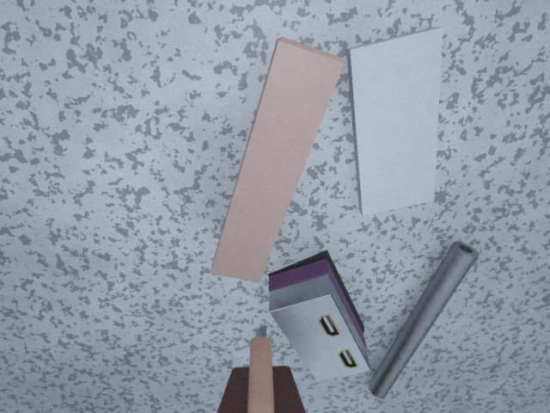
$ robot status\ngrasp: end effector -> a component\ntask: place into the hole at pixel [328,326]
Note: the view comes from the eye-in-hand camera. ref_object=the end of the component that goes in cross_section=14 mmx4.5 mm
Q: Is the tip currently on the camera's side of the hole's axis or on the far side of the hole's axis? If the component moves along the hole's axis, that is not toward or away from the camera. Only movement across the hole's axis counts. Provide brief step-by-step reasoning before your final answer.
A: Tip at [261, 339], hole at [328, 326]
Gap along the axis ≈ 12.5 mm
Pushed straight in, it lands at [262, 315]
Its miss has a component of 11.5 px towards the camera
Scale that way ≈ 1.42 px/mm
Offset = 11.5 / 1.42 = 8.1 mm
Answer: camera's side

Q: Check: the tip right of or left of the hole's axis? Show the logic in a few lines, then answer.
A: Tip at [261, 339], hole at [328, 326]
Gap along the axis ≈ 12.5 mm
Pushed straight in, it lands at [262, 315]
Its miss has a component of 65.3 px left
Scale that way ≈ 2.17 px/mm
Offset = 65.3 / 2.17 = 30.1 mm
Answer: left

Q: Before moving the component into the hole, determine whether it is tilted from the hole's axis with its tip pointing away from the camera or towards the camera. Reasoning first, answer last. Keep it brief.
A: If it were straight, the component would be seen about 55° from end-on
It's seen about 42° from end-on
Its tail end leans 55 - 42 = 13° towards the camera, so its tip points away from the camera
Answer: away

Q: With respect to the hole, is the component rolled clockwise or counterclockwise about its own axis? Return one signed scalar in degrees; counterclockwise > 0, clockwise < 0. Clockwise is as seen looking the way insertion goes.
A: -24

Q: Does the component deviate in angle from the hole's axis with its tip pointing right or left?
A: left
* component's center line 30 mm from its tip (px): [261, 402]
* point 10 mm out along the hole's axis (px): [331, 345]
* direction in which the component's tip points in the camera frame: [0.00, -0.34, 0.94]
